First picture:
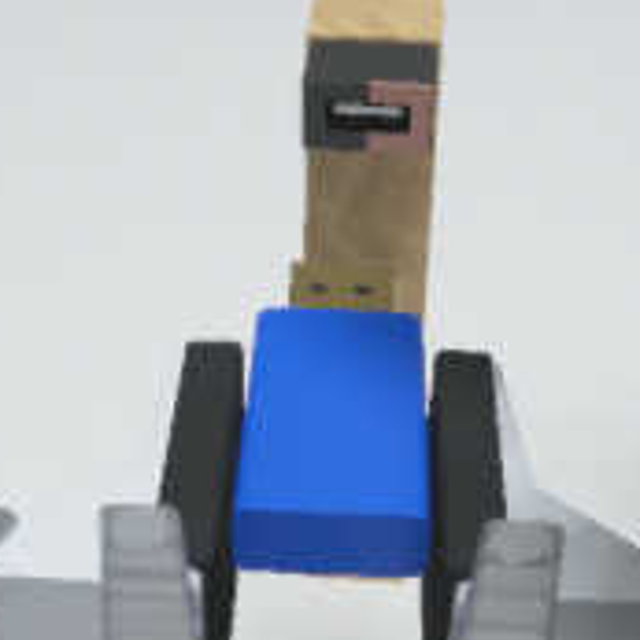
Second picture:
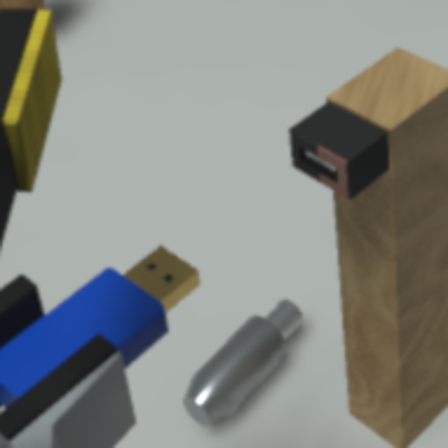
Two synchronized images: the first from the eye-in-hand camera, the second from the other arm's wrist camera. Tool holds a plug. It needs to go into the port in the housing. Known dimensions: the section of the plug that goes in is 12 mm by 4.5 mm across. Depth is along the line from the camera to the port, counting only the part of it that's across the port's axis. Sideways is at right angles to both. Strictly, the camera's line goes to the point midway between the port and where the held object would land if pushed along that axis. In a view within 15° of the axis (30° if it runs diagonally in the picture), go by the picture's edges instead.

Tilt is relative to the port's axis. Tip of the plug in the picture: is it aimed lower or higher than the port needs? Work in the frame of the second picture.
higher
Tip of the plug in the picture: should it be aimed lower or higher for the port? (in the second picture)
lower
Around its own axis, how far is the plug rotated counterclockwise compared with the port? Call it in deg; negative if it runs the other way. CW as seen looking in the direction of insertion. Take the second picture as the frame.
-1
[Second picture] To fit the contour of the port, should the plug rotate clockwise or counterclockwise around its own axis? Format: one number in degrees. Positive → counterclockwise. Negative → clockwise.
1
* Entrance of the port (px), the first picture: (367, 117)
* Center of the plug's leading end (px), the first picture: (341, 278)
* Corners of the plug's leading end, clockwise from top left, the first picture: (291, 260), (393, 264), (391, 295), (291, 291)
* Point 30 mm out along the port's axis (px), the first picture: (354, 223)
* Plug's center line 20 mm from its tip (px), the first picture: (337, 382)
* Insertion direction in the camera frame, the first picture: [0.08, -0.66, 0.75]
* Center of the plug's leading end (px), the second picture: (180, 264)
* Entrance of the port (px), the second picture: (318, 165)
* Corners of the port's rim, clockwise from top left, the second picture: (298, 146), (336, 168), (338, 184), (300, 162)
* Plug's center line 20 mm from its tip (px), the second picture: (109, 321)
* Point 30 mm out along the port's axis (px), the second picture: (225, 233)
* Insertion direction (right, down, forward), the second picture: [0.70, -0.41, 0.59]
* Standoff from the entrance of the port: 42.5 mm
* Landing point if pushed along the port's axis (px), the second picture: (315, 163)
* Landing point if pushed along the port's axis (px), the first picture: (362, 118)
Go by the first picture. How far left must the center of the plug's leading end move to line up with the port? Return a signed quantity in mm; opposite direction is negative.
-0.7
